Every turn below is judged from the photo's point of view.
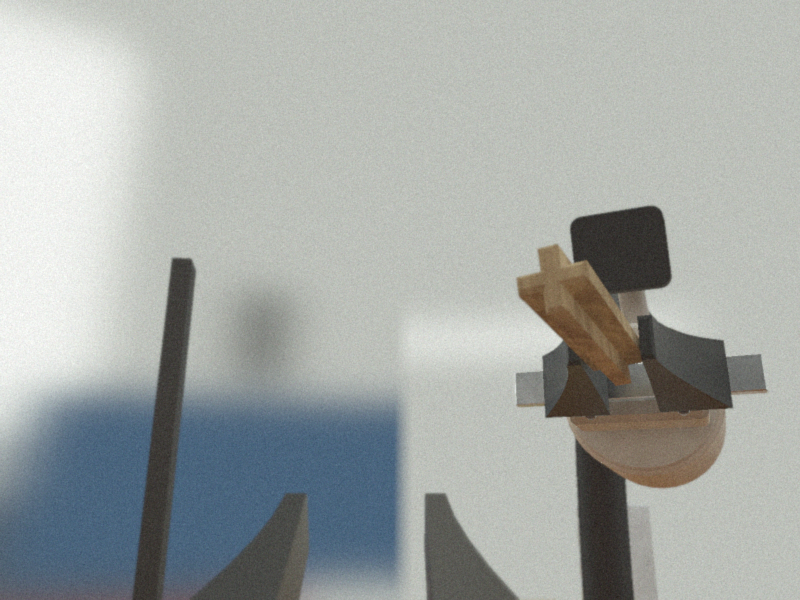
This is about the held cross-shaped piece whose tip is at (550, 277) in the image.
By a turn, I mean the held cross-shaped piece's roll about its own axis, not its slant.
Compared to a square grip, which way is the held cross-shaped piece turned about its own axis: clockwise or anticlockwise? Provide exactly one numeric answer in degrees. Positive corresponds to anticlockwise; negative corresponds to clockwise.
+5

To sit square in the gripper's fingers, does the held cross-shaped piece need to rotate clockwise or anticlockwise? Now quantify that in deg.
clockwise, 5 degrees
